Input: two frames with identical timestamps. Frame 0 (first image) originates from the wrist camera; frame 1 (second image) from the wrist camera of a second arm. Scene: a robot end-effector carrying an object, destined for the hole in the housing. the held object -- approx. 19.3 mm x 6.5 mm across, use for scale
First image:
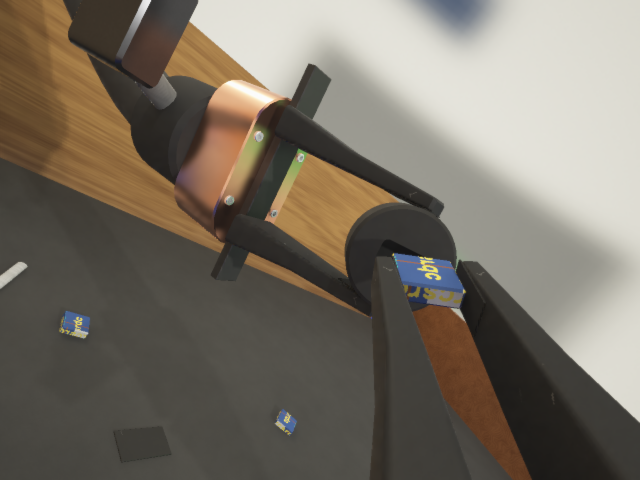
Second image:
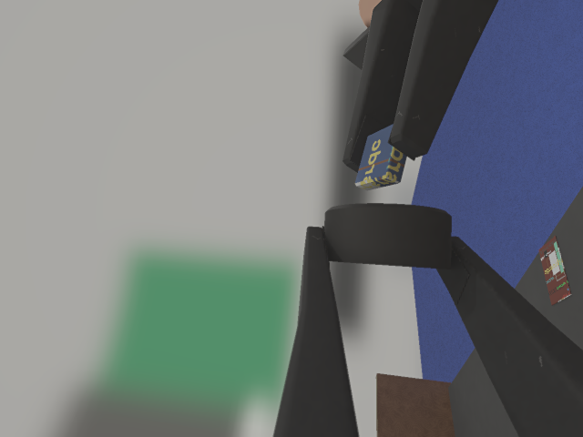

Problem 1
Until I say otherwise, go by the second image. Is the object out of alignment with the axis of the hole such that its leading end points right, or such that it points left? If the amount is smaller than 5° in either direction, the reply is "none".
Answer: Left
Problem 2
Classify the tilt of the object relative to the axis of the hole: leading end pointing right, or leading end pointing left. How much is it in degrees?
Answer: 11.4° left
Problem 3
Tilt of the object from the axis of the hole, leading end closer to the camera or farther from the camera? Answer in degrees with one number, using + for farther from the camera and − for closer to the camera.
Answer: -6.9
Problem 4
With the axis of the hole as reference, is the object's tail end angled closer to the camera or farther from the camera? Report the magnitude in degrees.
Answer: 6.9° farther
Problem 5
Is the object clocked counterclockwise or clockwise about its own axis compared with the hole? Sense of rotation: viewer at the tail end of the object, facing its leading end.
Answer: Counterclockwise
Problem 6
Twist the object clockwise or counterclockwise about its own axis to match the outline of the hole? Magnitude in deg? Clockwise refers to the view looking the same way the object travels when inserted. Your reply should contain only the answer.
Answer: 19.0° clockwise
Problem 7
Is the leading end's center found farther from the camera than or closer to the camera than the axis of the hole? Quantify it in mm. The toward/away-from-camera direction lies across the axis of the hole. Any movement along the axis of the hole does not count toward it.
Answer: 1.3 mm farther
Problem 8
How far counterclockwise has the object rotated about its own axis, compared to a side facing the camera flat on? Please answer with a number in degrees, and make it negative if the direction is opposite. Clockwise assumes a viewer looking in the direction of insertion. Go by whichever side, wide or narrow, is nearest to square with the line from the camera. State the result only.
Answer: 31.5
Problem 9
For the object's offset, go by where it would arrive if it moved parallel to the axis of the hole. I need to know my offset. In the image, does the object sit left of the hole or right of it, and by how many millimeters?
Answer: Left of it, 2.4 mm
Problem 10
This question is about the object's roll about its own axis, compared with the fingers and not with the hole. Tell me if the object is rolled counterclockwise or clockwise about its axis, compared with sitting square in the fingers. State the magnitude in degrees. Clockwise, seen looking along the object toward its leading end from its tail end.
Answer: 3.2° clockwise
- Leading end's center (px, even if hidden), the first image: (419, 264)
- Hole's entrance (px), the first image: (406, 261)
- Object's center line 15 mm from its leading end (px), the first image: (426, 286)
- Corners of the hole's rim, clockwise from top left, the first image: (385, 237), (438, 264), (426, 284), (374, 258)
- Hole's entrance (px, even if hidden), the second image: (381, 212)
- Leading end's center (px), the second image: (375, 184)
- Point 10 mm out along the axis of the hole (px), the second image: (383, 183)
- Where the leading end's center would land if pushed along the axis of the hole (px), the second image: (374, 212)
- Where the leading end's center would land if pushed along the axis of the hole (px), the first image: (413, 258)
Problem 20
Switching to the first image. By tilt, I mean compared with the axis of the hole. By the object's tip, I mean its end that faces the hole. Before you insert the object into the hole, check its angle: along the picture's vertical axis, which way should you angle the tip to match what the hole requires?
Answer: Down
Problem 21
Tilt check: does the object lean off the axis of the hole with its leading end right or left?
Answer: Right
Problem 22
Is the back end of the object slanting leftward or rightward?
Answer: It slants leftward.
